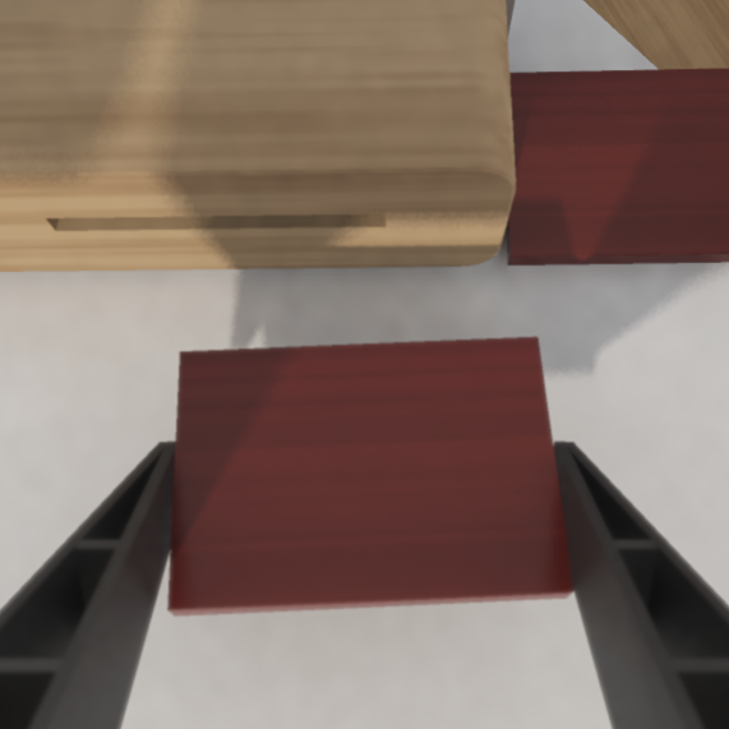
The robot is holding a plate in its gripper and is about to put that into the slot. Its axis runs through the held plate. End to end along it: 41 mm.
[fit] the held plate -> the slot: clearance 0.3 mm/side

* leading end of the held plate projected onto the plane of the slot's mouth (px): [359, 217]
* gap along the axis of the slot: 23.4 mm
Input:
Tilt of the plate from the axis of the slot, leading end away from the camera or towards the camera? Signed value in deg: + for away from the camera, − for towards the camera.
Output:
8
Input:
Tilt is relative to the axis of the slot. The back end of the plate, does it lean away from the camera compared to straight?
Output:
No
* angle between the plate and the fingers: 39°
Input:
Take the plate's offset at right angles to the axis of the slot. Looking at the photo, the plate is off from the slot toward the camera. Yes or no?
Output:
Yes
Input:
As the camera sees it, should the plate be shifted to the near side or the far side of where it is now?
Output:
the far side
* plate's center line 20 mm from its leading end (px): [365, 467]
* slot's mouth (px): [217, 222]
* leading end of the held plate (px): [359, 349]
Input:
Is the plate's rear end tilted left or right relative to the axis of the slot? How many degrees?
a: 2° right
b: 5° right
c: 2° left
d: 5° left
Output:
a
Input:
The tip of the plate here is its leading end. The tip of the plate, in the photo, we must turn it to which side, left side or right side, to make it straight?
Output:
right
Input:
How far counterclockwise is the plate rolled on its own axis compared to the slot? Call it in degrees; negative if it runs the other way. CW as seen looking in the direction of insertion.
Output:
-2
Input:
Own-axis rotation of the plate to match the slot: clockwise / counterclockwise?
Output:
counterclockwise
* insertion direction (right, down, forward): [0.00, -0.96, 0.29]
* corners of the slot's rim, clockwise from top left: [45, 218], [385, 213], [386, 227], [55, 231]
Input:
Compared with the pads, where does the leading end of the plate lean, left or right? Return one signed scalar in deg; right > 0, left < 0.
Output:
-3
